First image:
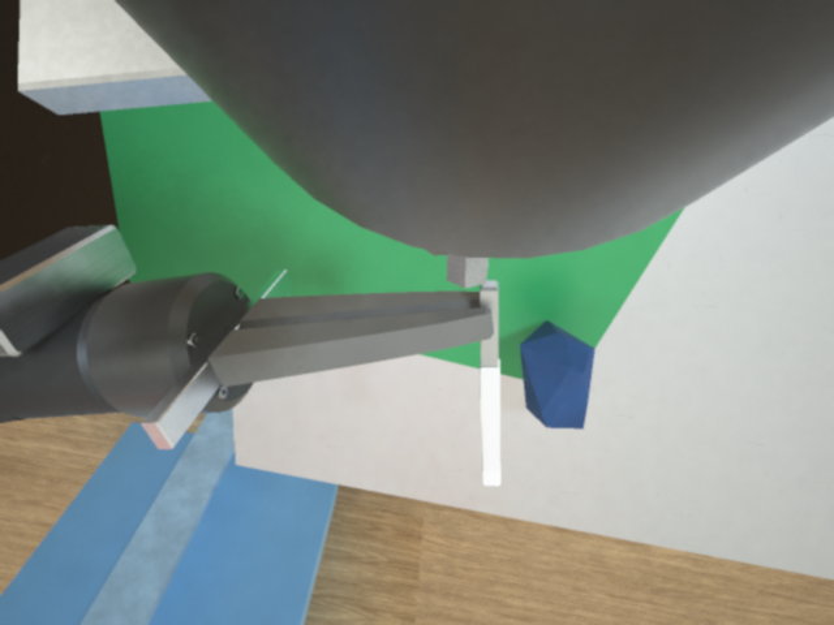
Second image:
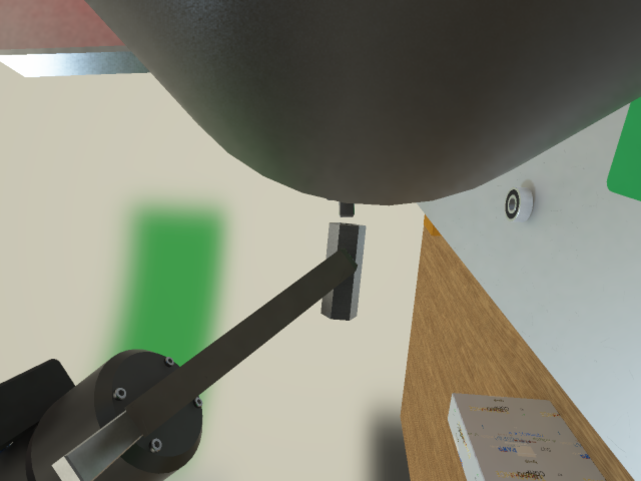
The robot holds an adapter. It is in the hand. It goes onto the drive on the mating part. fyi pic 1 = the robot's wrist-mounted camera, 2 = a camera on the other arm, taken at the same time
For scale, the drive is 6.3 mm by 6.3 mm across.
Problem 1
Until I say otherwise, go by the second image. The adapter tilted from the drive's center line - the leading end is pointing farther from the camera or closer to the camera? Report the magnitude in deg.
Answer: Closer, 4°
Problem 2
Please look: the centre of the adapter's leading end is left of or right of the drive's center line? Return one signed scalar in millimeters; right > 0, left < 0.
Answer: 0.4
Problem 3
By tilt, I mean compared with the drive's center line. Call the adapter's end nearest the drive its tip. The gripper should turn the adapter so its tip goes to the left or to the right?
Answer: So the tip goes to the left.
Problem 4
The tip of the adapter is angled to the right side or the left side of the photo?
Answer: It is angled to the right side.
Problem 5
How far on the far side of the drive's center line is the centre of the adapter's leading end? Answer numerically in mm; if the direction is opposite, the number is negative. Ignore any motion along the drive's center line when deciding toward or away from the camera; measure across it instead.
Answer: -7.1
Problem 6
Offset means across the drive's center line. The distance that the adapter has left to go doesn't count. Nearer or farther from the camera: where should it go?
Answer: farther
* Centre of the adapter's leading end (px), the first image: (467, 276)
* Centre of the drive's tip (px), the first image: (488, 283)
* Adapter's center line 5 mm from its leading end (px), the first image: (467, 263)
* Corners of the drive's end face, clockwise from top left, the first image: (481, 280), (496, 280), (496, 287), (480, 287)
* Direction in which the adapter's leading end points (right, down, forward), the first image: [0.03, 0.79, 0.62]
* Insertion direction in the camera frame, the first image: [0.08, 0.86, 0.51]
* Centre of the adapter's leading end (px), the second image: (347, 223)
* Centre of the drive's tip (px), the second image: (346, 217)
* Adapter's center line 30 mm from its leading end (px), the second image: (340, 296)
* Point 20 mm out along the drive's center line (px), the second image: (347, 264)
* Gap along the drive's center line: 3.0 mm
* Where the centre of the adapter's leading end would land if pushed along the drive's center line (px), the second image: (347, 216)
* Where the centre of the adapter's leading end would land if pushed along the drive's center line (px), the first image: (467, 284)
